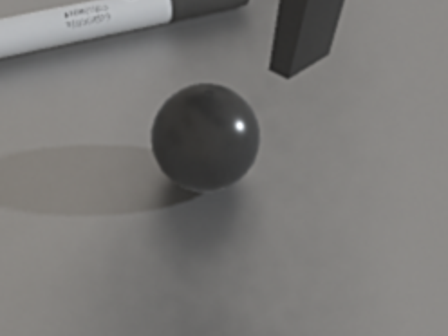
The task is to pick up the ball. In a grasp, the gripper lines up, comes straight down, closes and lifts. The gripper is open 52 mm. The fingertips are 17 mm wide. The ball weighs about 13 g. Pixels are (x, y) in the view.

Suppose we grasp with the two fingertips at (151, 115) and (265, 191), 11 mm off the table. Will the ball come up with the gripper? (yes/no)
yes
